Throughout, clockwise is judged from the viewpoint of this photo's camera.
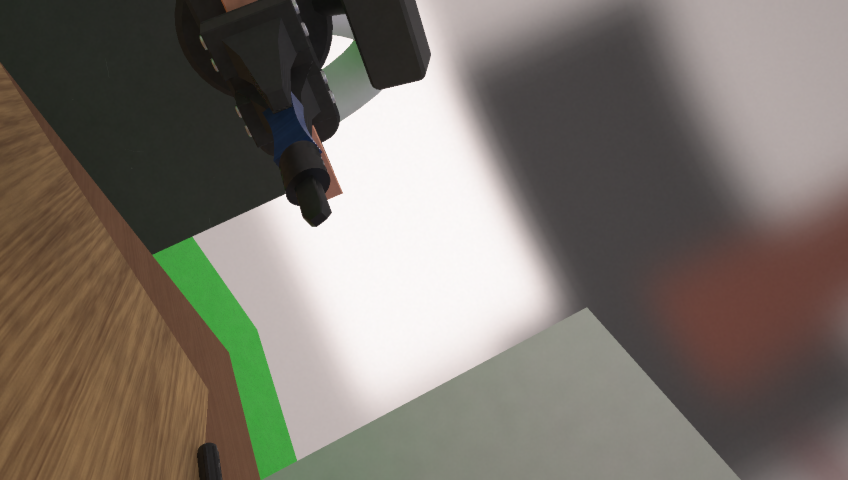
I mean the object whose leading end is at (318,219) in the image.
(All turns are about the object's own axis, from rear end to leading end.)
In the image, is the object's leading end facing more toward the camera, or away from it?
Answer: Toward

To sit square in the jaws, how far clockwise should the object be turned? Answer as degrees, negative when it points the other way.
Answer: 16
